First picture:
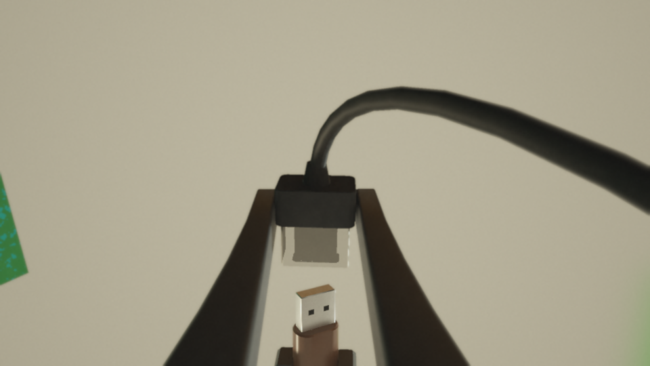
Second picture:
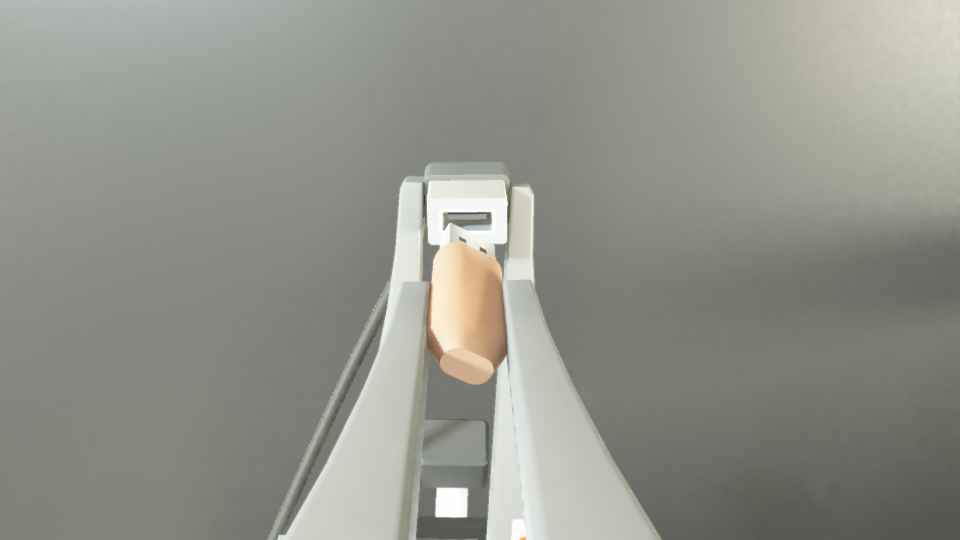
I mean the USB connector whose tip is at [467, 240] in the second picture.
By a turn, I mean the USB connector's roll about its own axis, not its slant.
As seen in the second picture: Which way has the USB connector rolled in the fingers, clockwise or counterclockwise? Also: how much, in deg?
30.4 deg clockwise
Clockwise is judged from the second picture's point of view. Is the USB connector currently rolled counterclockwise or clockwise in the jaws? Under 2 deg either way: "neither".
clockwise
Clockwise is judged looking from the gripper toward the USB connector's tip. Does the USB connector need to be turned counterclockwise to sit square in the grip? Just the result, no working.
yes
